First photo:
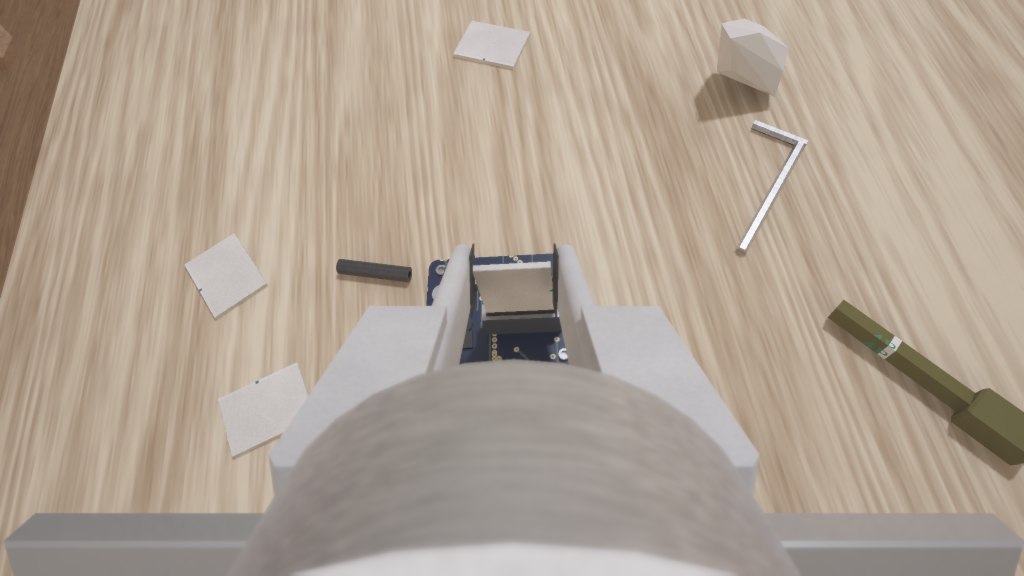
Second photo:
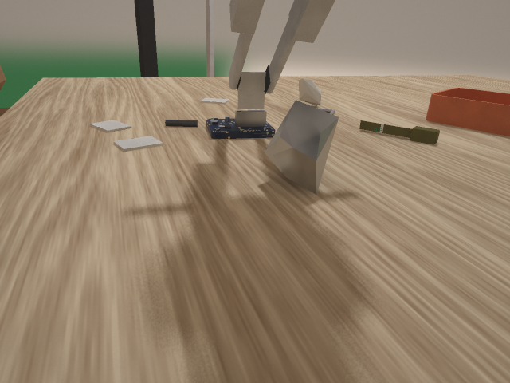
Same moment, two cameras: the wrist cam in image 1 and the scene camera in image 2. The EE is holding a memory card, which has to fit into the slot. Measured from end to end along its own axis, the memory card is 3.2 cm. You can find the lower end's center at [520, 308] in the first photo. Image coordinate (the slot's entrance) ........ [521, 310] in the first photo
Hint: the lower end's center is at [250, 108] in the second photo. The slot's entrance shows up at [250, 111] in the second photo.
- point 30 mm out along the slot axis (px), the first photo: [513, 272]
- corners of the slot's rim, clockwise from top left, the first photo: [486, 308], [556, 305], [556, 313], [486, 316]
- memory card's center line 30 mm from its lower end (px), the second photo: [252, 74]
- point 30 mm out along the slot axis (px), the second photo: [252, 76]
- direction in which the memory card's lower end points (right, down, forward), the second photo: [-0.04, 0.91, 0.41]
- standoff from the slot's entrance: 2.2 mm
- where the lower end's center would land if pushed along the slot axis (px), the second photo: [250, 111]
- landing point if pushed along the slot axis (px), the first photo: [521, 310]
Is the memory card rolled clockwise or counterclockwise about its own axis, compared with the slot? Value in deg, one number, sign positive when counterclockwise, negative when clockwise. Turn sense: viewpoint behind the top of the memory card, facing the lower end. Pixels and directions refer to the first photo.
0
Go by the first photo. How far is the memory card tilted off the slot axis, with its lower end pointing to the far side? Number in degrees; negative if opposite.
0
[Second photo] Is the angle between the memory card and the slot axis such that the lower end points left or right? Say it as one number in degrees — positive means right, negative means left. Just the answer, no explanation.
0
